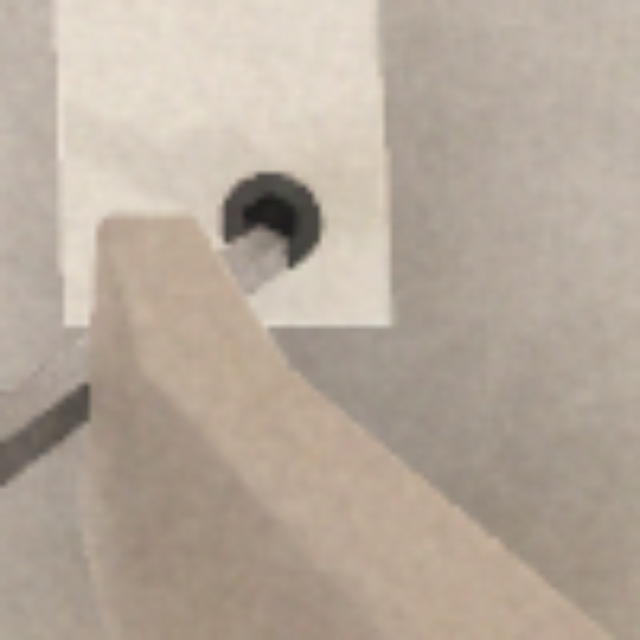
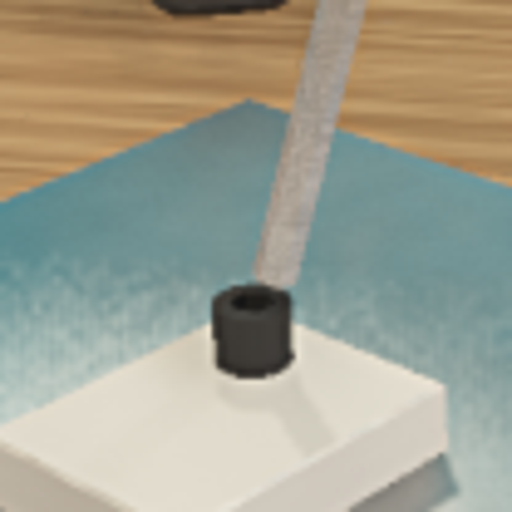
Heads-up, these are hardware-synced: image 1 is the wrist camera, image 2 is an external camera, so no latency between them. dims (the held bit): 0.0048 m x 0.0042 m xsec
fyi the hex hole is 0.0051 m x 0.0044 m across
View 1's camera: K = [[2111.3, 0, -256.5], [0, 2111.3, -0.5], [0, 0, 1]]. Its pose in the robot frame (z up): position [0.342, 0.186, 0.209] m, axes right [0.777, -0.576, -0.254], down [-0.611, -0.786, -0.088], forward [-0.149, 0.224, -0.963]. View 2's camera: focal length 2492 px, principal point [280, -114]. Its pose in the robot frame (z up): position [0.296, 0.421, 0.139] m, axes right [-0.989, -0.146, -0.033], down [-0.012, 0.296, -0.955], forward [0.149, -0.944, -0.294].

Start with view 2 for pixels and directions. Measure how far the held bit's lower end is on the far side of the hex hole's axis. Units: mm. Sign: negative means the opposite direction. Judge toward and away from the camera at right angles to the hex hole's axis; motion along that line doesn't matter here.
1
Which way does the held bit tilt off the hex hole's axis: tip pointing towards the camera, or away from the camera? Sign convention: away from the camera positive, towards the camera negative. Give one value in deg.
3
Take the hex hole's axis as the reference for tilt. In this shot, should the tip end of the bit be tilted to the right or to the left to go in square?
It should be tilted to the right.
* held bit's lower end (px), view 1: [262, 252]
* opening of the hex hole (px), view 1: [270, 221]
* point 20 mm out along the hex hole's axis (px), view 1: [267, 225]
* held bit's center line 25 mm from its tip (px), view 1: [185, 307]
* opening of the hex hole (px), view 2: [251, 301]
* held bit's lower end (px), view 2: [273, 279]
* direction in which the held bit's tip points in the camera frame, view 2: [-0.22, 0.92, 0.34]
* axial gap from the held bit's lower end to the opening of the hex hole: 2 mm
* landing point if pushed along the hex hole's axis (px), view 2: [274, 295]
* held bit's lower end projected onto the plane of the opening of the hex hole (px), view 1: [262, 252]
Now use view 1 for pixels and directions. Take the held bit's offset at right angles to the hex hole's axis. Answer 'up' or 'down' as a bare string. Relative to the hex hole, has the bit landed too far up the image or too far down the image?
down
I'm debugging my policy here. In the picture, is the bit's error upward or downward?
Downward
